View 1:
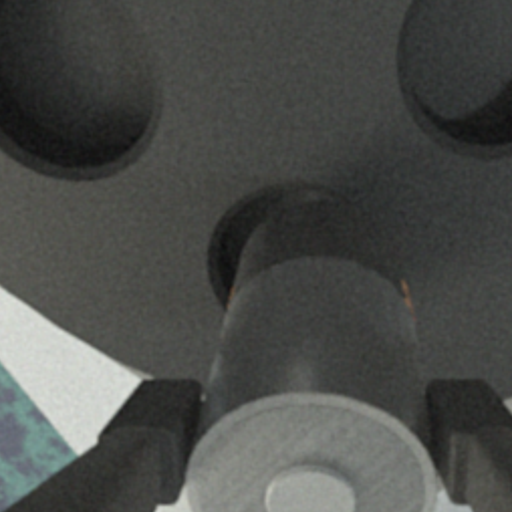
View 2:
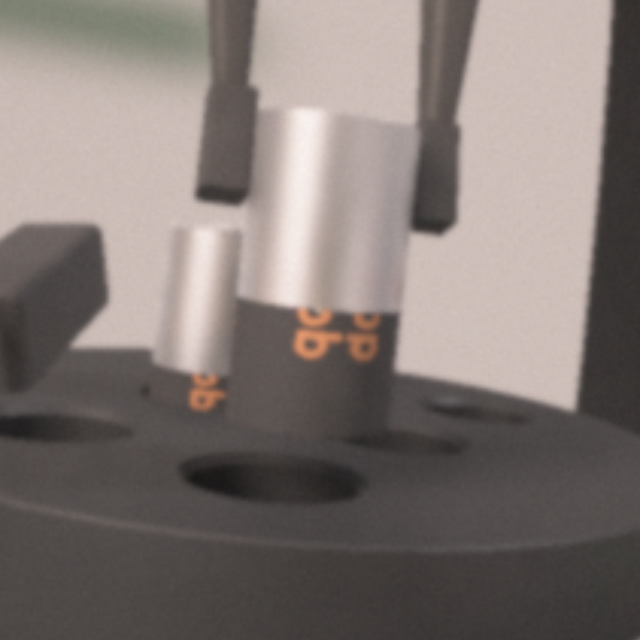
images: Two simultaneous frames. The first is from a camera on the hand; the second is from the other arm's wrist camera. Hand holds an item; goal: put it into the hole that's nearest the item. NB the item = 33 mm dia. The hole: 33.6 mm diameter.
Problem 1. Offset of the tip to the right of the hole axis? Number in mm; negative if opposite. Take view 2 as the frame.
5.0

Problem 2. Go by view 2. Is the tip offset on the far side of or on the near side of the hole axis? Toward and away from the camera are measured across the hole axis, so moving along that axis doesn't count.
far side

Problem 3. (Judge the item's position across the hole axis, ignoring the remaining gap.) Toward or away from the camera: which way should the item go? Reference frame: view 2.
Toward the camera

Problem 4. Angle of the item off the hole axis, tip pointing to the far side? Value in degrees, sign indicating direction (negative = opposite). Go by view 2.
0
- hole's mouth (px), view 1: x=295, y=269
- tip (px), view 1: x=322, y=279
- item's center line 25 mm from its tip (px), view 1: x=319, y=347
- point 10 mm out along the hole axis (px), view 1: x=294, y=291
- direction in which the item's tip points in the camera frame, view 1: [0.02, -0.59, 0.81]
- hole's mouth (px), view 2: x=274, y=476
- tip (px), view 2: x=307, y=421
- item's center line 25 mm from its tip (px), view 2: x=320, y=298
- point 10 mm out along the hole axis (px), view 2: x=281, y=425
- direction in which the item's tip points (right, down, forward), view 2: [-0.11, 0.99, 0.01]
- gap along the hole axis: 10.5 mm
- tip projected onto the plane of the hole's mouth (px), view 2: x=300, y=473
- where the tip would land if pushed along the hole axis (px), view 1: x=323, y=255
